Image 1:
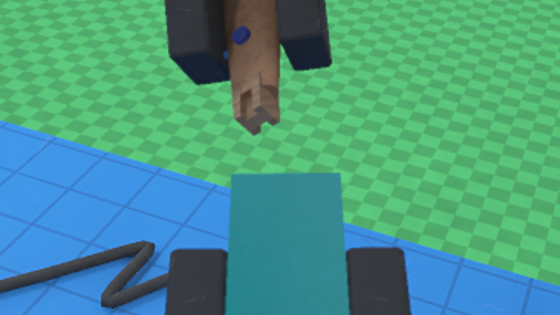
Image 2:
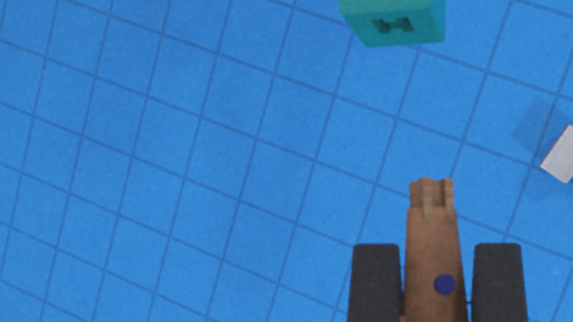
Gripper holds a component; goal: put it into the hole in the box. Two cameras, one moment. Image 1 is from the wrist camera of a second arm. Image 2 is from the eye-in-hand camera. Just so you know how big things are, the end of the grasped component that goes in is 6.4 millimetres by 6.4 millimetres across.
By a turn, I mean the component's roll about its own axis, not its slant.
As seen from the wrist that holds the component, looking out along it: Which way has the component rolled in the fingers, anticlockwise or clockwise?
Clockwise
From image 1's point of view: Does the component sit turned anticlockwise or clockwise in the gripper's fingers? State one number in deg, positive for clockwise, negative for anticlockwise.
-26.2
